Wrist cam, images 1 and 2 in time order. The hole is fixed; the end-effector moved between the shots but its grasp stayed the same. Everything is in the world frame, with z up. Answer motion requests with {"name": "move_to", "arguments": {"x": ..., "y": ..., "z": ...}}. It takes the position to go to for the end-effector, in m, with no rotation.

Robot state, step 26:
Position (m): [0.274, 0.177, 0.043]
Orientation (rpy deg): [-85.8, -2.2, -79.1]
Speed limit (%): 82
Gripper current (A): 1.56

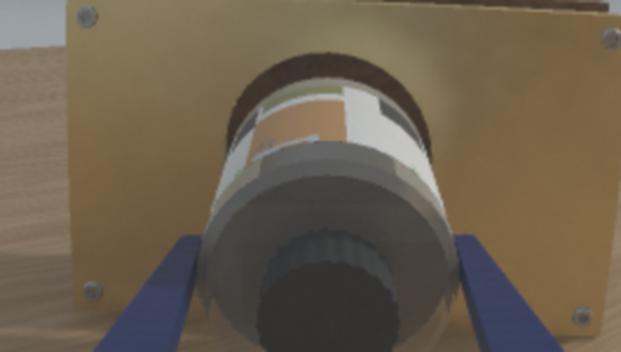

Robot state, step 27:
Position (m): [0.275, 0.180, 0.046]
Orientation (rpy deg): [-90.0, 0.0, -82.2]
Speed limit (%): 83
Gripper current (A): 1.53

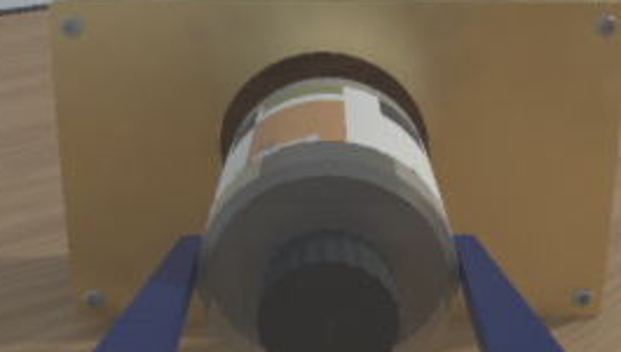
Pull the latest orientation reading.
[-90.0, 0.0, -82.2]
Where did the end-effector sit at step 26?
[0.274, 0.177, 0.043]
